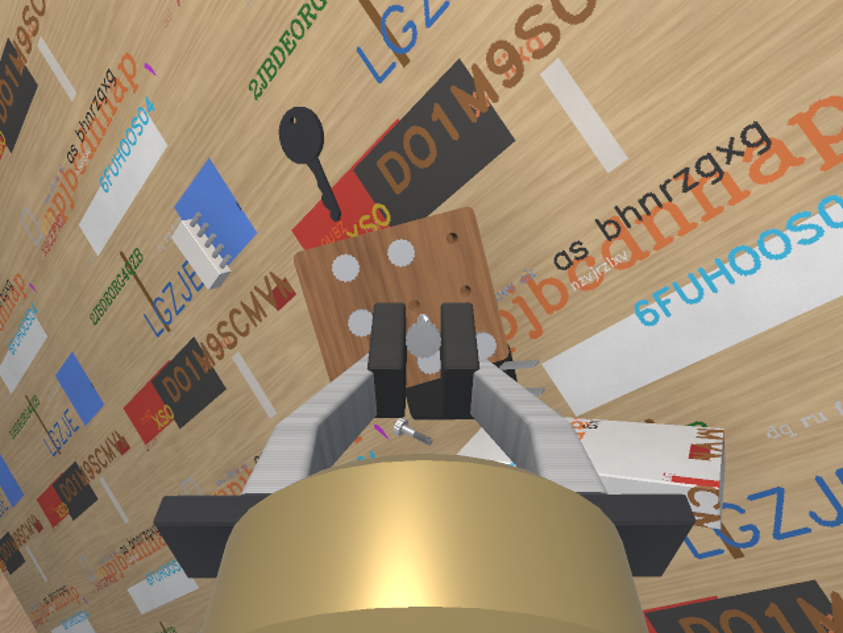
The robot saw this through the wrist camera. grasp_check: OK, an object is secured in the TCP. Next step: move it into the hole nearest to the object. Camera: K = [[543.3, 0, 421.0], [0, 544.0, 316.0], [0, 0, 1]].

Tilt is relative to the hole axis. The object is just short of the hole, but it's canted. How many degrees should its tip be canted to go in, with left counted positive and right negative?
+6°
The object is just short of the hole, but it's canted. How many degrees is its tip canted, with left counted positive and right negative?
-6°
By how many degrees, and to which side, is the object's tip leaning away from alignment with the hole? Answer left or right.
6 degrees, right
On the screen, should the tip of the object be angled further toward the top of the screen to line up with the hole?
No
